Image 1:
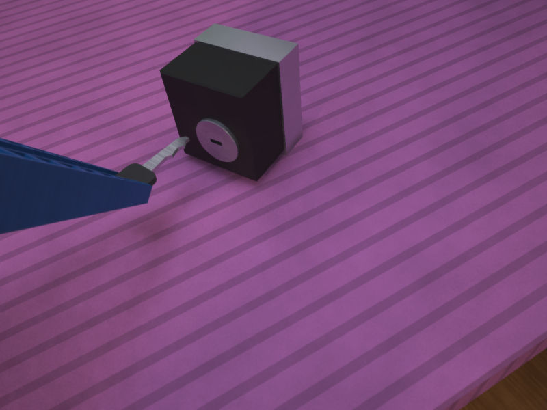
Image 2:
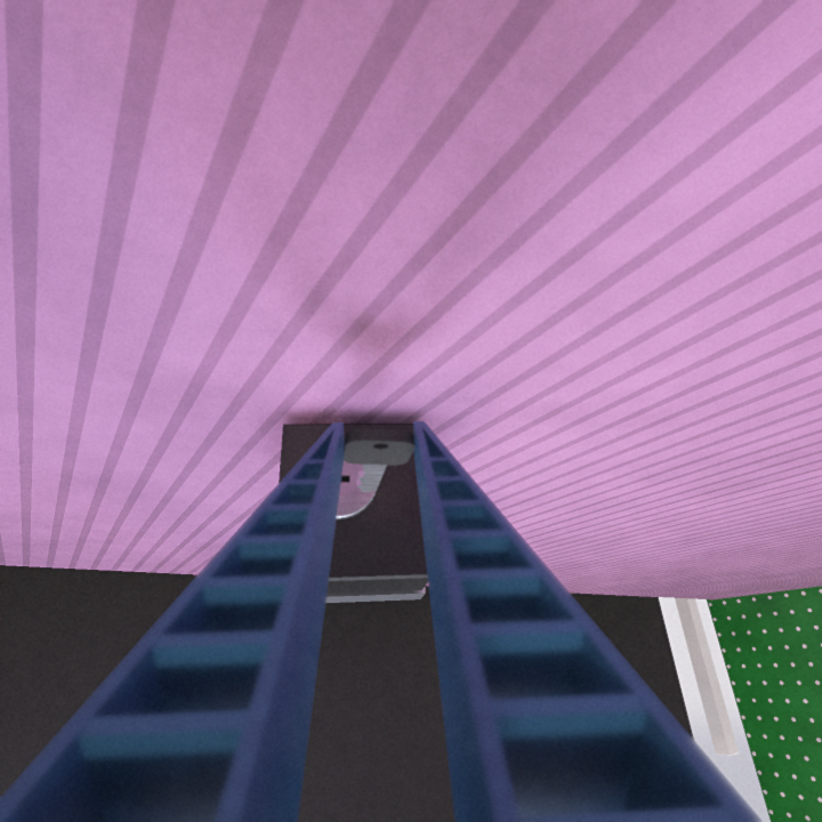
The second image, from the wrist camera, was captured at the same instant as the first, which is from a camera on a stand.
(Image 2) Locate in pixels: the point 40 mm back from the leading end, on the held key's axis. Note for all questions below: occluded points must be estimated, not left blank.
(378, 446)

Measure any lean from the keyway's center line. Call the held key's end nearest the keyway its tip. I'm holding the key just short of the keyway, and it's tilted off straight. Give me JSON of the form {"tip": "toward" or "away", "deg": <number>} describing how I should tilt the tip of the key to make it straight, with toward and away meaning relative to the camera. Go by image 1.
{"tip": "away", "deg": 2}

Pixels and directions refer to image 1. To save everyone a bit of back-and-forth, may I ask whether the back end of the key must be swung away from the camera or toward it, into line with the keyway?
Toward

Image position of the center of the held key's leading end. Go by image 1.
(187, 138)

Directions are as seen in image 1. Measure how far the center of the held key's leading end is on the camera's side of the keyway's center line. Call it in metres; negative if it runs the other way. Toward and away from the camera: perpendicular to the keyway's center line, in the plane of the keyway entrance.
-0.0005

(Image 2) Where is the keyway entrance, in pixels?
(339, 479)

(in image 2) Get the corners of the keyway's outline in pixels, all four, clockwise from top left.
(328, 475), (350, 475), (350, 482), (327, 482)

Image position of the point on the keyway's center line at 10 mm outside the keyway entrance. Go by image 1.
(205, 153)

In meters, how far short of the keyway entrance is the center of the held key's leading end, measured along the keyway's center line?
0.0110 m

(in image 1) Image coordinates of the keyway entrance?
(216, 142)

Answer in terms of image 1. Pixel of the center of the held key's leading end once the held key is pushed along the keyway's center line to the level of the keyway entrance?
(200, 126)

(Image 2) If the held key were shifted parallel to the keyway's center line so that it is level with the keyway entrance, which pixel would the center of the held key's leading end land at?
(364, 498)

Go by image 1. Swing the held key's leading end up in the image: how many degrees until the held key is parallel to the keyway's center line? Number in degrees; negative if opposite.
5

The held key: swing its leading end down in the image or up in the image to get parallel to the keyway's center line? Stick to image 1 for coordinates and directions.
up

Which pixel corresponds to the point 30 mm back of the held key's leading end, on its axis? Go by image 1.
(146, 170)

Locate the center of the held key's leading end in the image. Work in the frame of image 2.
(364, 489)

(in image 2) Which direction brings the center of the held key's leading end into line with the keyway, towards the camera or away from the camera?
away
